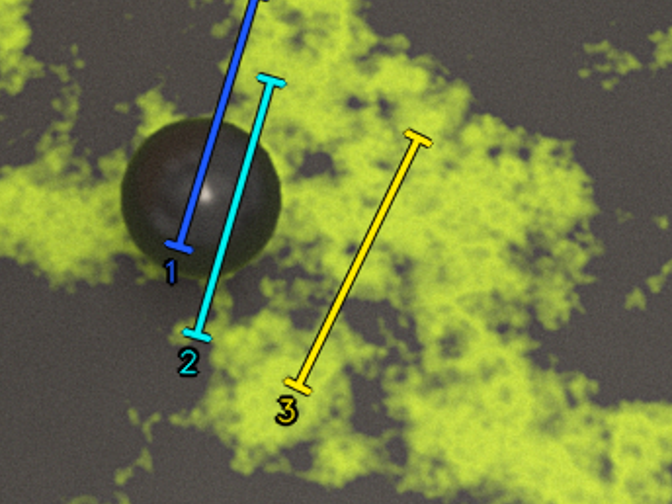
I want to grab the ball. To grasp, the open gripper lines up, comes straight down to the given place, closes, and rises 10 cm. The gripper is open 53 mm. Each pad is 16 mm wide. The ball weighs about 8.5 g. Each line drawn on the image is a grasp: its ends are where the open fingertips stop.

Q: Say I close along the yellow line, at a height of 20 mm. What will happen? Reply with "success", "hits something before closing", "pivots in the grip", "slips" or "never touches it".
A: never touches it
